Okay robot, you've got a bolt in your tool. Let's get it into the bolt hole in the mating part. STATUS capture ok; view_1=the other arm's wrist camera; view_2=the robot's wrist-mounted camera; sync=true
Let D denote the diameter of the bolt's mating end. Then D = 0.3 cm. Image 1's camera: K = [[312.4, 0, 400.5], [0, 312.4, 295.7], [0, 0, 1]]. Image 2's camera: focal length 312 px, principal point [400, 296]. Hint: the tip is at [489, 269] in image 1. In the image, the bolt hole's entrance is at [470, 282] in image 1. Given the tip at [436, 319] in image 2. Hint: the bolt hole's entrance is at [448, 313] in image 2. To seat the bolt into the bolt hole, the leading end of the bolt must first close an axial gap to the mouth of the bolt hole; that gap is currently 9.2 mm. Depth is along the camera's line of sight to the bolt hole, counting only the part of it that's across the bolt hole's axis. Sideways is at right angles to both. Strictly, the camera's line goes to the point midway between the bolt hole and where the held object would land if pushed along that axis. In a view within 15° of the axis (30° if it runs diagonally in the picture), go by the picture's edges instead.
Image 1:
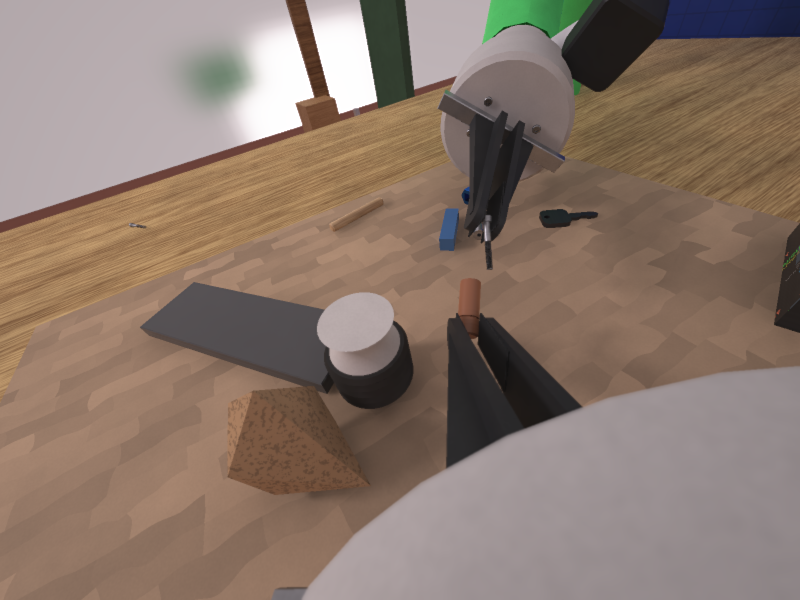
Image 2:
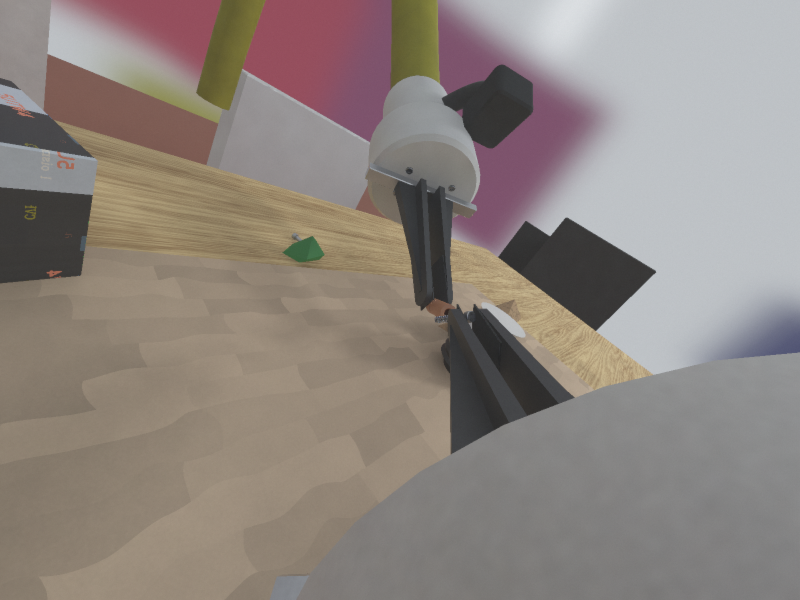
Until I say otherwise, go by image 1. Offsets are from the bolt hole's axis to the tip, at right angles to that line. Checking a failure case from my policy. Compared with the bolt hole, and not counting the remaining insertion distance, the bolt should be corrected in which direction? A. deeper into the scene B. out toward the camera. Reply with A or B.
B
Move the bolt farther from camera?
No
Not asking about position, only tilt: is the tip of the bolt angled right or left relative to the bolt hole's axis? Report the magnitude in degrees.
right, 6.5°
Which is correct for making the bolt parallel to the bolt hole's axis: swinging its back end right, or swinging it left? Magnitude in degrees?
right, 6.5°
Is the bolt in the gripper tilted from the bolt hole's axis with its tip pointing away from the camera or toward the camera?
away
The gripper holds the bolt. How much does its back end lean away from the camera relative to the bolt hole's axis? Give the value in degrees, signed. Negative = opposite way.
-18.7
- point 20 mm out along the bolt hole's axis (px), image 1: [472, 242]
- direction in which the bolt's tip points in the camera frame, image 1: [0.05, 1.00, -0.09]
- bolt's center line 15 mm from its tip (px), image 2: [457, 317]
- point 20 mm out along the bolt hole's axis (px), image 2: [466, 321]
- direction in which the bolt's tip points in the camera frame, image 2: [-0.45, 0.12, 0.88]
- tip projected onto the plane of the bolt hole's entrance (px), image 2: [430, 315]
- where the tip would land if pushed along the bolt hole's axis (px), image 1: [489, 288]
